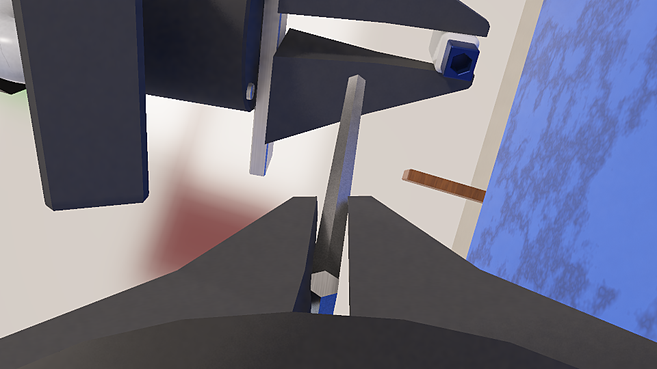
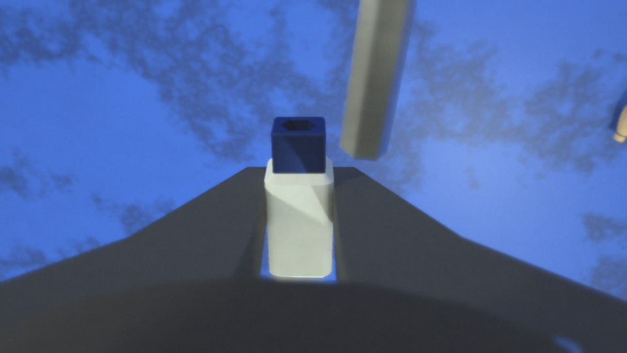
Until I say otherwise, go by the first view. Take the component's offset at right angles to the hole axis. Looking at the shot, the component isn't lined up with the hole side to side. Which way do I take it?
Right

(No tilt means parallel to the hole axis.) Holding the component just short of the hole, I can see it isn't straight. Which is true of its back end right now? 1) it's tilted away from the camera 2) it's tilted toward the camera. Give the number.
1

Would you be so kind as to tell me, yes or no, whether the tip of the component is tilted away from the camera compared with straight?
No

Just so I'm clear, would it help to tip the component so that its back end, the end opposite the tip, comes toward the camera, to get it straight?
Yes

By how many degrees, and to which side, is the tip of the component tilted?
4° to the right

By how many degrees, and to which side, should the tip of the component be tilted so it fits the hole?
4° to the left

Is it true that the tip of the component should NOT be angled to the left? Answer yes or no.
no
